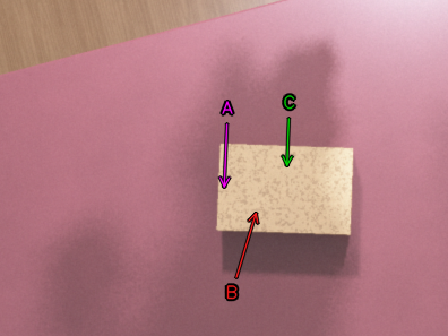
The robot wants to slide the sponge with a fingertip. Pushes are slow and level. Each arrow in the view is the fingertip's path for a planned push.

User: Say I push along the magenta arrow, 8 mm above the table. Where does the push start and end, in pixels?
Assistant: From [226, 123] to [224, 186]

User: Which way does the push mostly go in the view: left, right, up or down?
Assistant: down

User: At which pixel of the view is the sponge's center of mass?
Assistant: [286, 190]

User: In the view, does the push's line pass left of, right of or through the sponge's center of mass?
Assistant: Left of it

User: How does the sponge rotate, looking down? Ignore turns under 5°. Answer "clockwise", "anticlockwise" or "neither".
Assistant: anticlockwise
